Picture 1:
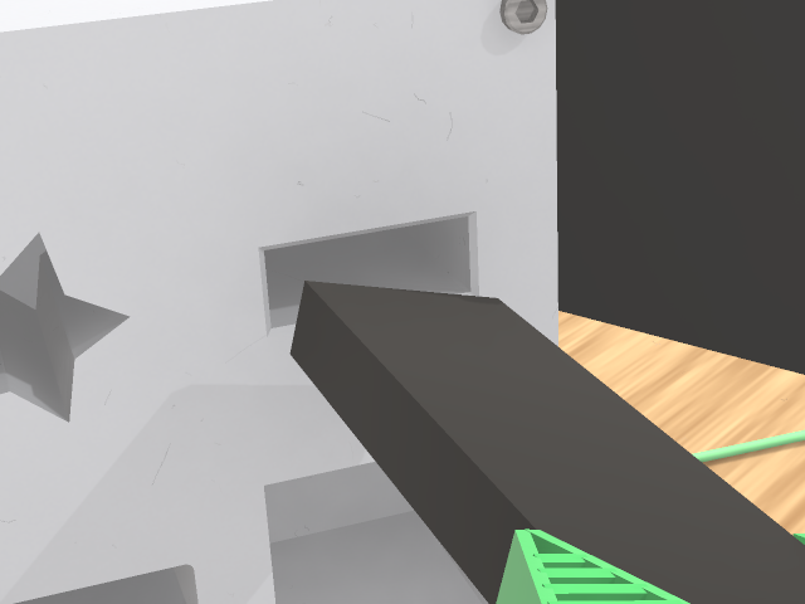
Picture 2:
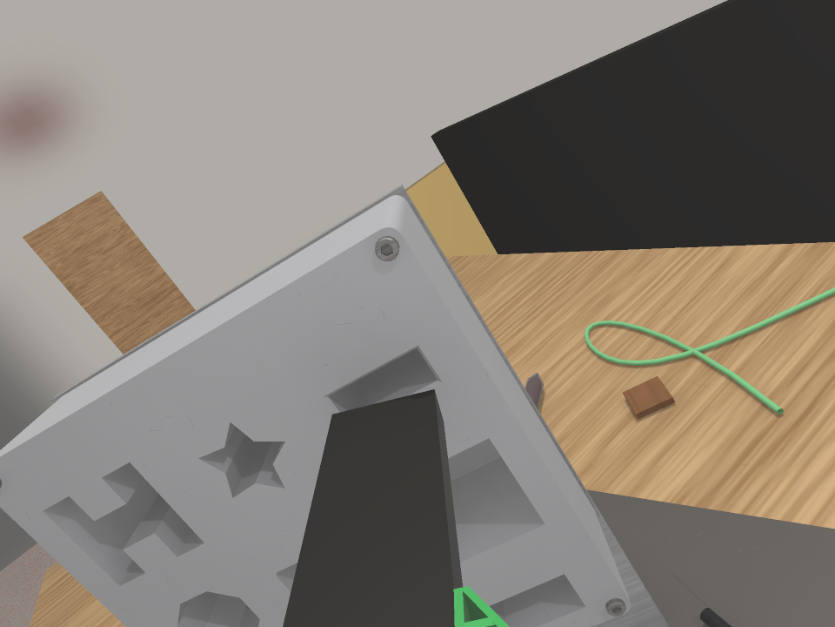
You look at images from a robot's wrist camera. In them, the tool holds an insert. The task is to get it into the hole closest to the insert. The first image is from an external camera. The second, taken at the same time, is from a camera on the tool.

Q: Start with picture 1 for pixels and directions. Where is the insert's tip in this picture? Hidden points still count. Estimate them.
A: [393, 322]
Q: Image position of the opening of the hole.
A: [372, 273]
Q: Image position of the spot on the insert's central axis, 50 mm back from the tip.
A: [545, 472]
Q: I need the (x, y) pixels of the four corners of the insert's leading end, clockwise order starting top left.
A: [308, 286], [485, 302], [472, 356], [296, 343]
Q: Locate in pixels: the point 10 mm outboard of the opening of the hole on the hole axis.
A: [394, 297]
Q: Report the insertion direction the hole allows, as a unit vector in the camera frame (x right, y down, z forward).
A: [-0.33, -0.35, 0.88]
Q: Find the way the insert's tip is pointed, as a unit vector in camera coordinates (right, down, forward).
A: [-0.37, -0.34, 0.87]
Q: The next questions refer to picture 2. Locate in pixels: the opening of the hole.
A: [382, 389]
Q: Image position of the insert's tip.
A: [388, 415]
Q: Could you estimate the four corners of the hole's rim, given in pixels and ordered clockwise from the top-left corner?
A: [327, 397], [416, 349], [438, 381], [349, 427]
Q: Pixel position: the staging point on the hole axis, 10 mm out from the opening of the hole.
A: [380, 406]
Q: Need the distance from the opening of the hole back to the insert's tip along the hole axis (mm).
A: 9 mm
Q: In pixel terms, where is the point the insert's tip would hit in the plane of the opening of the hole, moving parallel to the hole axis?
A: [390, 400]
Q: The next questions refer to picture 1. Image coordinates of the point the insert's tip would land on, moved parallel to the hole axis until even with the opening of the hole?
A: [374, 301]
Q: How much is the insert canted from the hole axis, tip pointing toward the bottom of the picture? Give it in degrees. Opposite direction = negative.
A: 0
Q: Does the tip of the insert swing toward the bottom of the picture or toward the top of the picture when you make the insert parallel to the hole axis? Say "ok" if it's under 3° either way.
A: ok
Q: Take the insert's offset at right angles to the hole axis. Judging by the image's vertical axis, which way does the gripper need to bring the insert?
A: Up
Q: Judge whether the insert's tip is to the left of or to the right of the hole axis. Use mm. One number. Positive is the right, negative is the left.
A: 0
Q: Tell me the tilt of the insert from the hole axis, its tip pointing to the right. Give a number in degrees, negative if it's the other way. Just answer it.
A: -2
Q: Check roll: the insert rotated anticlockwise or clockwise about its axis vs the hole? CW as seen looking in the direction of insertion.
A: clockwise
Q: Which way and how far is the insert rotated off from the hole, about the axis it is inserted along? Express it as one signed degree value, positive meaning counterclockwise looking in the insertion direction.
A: -16°
